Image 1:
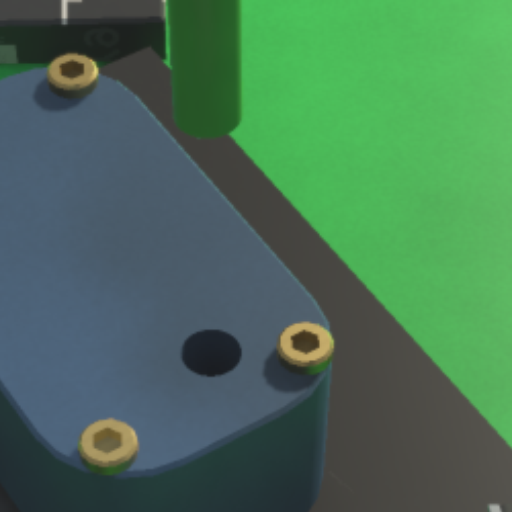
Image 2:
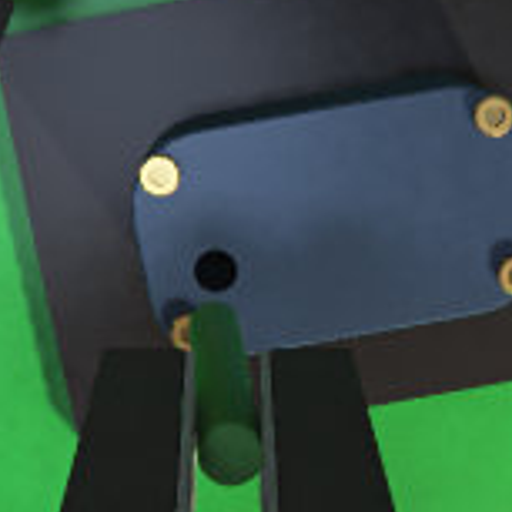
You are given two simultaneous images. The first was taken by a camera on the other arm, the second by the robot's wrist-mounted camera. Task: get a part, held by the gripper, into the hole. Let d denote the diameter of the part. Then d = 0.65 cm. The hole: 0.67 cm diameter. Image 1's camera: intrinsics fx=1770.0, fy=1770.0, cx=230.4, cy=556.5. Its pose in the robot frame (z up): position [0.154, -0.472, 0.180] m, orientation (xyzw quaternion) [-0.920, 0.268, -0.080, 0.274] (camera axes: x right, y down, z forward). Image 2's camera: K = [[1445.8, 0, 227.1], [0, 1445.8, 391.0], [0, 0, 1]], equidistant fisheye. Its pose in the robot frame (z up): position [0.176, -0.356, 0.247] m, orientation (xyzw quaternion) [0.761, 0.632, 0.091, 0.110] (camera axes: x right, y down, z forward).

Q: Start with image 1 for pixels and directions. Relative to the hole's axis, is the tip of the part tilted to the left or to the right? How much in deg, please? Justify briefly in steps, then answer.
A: Tip at (207, 117)
10 mm back along its center line: (205, 29)
If it were straight, that would be at (206, 32)
The difference has a component of 1.4 px to the left
At about 11.29 px/mm, that's 1.4 / 11.29 = 0.1 mm
Its tail end leans asin(0.1 / 10) = 1° that way, so its tip points to the right
=> right, 1°
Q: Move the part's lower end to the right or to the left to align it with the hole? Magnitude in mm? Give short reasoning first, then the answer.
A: Tip at (207, 117), hole at (211, 352)
Gap along the axis ≈ 34.1 mm
Pushed straight in, it lands at (211, 352)
Its miss has a component of 0.1 px to the right
Scale that way ≈ 9.15 px/mm
Offset = 0.1 / 9.15 = 0.0 mm
=> 0.0 mm
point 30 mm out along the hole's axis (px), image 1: (208, 149)
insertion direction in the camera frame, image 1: [0.00, 0.55, 0.84]
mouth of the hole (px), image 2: (215, 271)
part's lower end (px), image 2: (213, 324)
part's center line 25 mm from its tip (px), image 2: (220, 377)
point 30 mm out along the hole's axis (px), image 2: (214, 316)
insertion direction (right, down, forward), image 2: [0.00, -0.28, 0.96]
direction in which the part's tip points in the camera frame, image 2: [-0.04, -0.28, 0.96]
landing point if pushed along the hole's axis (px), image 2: (215, 271)
